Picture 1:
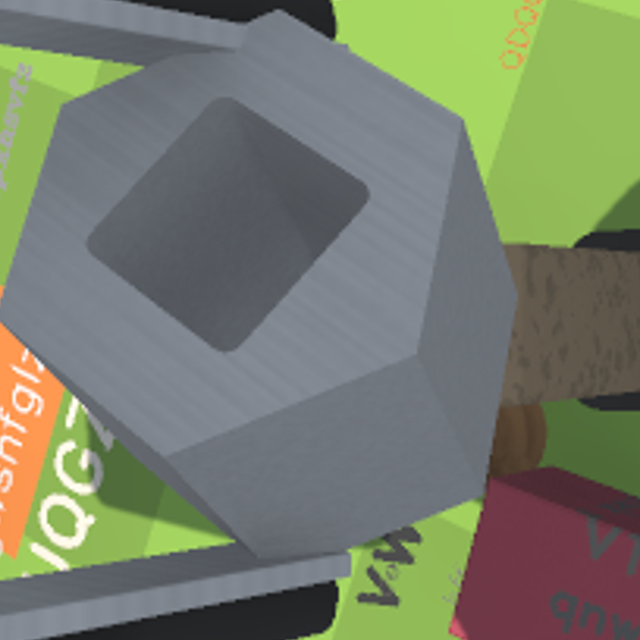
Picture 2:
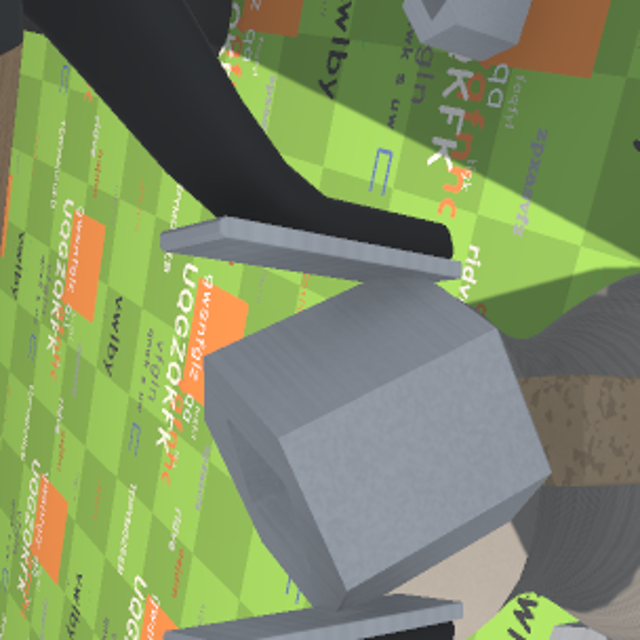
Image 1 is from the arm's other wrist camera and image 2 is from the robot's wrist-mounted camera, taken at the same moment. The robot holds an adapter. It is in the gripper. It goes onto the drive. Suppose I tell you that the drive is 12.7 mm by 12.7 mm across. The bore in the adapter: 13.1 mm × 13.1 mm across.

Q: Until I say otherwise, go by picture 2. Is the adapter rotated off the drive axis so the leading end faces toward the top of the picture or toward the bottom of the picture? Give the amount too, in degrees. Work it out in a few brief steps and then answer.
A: Leading end at (462, 395)
20 mm back along its center line: (299, 481)
If it were straight, that would be at (303, 390)
The difference has a component of 92.4 px toward the bottom of the picture
At about 10.35 px/mm, that's 92.4 / 10.35 = 8.9 mm
Its back end leans asin(8.9 / 20) = 26° that way, so its leading end points toward the top of the picture
Answer: up, 26°
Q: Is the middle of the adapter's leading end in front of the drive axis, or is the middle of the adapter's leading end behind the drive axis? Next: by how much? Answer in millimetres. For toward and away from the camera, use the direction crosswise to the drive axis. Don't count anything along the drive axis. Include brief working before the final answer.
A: Picture 2: leading end at (462, 395), drive at (543, 430)
Picture 1: leading end at (322, 377), drive at (448, 324)
Let g be the gap along the axis, d the offset away from picture 2's camera, and s the offset downward in picture 2
s ≈ -3.8 mm
In picture 2 it looks 8.5 mm out along the axis: 0.69 g + 0.72 d + 0.02 s = 8.5
In picture 1 it looks 9.2 mm out along the axis: 0.46 g - 0.89 d - 0.05 s = 9.2
Solving: g = 14.9 mm, d = -2.4 mm
Answer: in front, 2.4 mm
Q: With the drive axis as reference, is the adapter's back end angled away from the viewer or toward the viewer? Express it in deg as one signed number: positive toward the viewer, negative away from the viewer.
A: -15
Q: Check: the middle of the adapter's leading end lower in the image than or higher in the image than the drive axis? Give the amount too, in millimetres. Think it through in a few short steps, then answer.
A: Leading end at (462, 395), drive at (543, 430)
Gap along the axis ≈ 14.9 mm
Pushed straight on, it lands at (559, 398)
Its miss has a component of 32.6 px toward the top of the picture
Scale that way ≈ 8.64 px/mm
Offset = 32.6 / 8.64 = 3.8 mm
Answer: higher, 3.8 mm
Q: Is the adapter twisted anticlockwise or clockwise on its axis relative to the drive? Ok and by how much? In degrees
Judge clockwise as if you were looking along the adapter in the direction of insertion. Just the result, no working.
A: clockwise, 31°
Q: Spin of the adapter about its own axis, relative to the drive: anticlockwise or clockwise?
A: clockwise
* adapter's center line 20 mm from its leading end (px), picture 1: (241, 246)
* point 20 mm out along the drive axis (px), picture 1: (313, 327)
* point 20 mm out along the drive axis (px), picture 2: (409, 430)
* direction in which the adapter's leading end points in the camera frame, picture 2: [0.83, -0.44, 0.34]
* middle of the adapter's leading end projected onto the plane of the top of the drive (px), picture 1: (420, 370)
